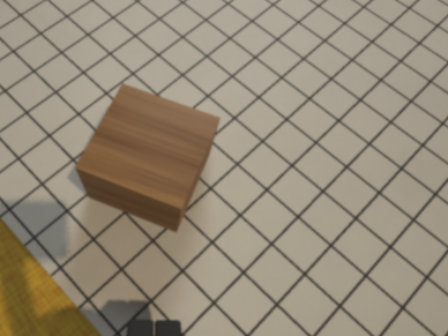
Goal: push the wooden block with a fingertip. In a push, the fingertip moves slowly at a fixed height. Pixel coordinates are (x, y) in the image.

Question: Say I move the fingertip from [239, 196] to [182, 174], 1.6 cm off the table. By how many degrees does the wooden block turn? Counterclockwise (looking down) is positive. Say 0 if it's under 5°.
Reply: 0
